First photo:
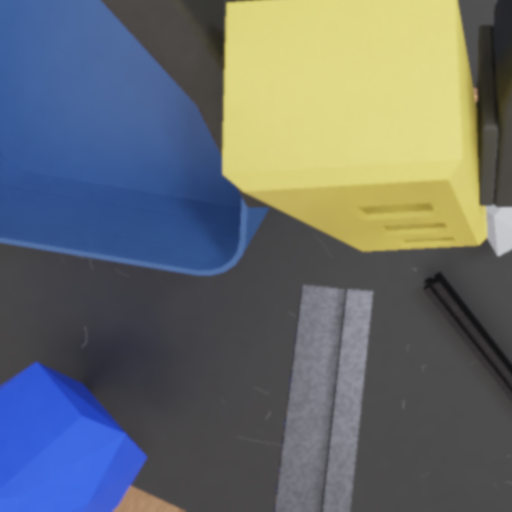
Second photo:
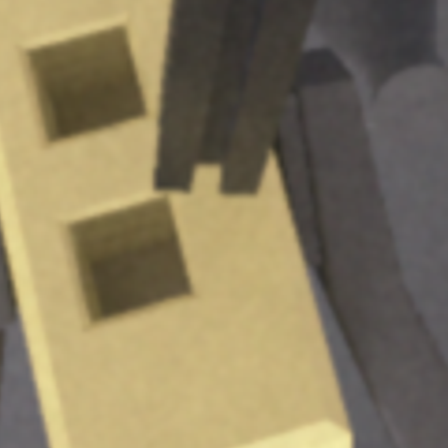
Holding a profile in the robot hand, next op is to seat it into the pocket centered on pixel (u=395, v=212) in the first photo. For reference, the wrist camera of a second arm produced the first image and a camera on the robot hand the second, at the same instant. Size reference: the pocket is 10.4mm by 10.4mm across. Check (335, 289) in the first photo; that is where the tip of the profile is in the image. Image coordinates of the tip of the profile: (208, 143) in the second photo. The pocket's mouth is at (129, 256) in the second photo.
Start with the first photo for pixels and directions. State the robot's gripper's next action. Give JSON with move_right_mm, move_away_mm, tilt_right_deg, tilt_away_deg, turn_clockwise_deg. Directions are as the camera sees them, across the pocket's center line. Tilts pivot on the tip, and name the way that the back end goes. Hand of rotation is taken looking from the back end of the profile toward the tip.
{"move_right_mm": 8.8, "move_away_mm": -8.0, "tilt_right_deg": 7, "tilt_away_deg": -1, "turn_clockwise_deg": -18}
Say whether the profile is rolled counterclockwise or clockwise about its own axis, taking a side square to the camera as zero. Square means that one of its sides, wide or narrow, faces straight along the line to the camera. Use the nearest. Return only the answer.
Clockwise
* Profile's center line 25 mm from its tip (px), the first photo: (315, 465)
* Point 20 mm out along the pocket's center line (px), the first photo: (399, 355)
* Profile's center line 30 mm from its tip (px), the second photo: (229, 38)
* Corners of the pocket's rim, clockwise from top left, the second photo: (65, 221), (167, 192), (192, 291), (89, 322)
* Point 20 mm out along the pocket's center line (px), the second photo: (107, 210)
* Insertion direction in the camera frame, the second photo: [-0.08, 0.40, 0.91]
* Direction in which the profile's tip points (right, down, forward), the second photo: [-0.20, 0.42, 0.88]
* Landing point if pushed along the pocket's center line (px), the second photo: (214, 170)
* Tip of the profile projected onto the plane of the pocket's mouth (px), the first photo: (335, 222)
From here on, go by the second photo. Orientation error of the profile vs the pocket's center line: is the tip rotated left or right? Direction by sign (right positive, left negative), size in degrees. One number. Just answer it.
-6.9
